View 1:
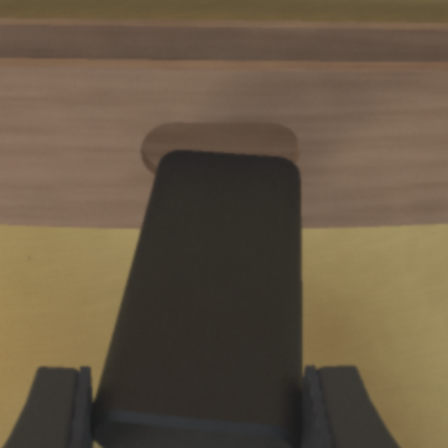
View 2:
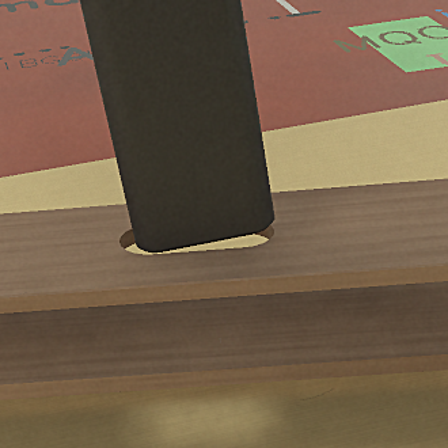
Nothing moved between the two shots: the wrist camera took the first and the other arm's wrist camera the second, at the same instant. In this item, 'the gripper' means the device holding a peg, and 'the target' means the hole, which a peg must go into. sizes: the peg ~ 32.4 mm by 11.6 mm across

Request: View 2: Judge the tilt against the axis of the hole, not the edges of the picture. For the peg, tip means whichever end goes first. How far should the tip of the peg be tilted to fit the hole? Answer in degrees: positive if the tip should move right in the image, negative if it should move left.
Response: -8°
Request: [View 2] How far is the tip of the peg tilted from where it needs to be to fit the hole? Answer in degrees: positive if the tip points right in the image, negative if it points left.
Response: +8°
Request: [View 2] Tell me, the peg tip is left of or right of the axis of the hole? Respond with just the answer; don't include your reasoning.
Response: right
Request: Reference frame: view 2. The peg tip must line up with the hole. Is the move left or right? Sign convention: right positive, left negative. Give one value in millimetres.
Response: -2.1
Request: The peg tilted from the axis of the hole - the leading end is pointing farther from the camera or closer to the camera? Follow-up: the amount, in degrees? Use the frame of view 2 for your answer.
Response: farther, 1°
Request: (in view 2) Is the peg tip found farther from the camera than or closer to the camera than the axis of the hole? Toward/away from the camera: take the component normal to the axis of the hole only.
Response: closer
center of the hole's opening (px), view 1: [221, 152]
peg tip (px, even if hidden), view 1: [229, 171]
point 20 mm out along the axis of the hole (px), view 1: [226, 204]
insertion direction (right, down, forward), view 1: [0.00, -0.40, 0.92]
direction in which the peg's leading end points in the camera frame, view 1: [0.13, -0.40, 0.91]
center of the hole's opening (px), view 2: [196, 235]
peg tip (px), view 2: [205, 234]
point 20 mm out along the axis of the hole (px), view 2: [192, 156]
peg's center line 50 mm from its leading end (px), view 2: [164, 24]
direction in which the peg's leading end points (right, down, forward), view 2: [0.23, 0.83, 0.51]
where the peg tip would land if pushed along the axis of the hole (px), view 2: [205, 242]
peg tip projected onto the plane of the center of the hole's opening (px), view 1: [228, 166]
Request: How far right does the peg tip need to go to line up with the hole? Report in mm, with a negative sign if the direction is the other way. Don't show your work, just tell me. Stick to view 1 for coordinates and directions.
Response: -1.3
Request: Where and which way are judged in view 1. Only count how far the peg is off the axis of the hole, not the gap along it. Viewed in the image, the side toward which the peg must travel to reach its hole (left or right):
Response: Left
